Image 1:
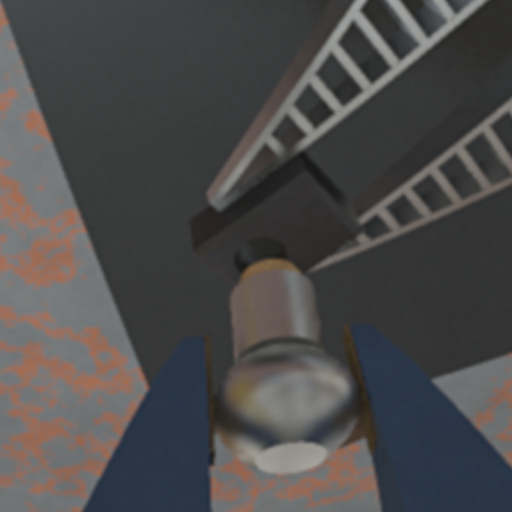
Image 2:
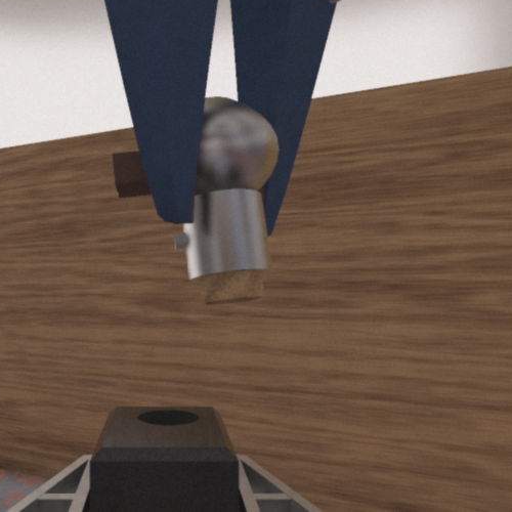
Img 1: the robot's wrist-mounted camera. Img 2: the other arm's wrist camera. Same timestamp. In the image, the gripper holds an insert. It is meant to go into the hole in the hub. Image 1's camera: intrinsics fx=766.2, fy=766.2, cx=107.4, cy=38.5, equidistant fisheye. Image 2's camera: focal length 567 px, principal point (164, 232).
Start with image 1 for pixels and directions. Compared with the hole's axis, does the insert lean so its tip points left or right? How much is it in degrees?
Right, 4 degrees

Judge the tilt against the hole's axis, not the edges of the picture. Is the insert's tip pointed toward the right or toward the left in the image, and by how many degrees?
Toward the right, 4°

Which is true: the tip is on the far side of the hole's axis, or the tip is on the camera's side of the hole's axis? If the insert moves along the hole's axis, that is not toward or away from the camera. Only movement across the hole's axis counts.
Camera's side

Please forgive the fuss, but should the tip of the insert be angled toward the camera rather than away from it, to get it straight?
No
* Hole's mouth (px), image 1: (260, 258)
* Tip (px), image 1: (270, 278)
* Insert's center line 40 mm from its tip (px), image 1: (288, 434)
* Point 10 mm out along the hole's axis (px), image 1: (265, 282)
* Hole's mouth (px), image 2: (168, 417)
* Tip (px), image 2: (233, 300)
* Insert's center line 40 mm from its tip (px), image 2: (211, 130)
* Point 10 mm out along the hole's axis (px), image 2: (168, 373)
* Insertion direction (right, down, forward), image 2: [0.00, 1.00, -0.07]
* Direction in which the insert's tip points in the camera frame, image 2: [0.10, 0.97, -0.21]
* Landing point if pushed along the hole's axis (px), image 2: (234, 427)
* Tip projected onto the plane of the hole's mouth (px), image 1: (253, 208)
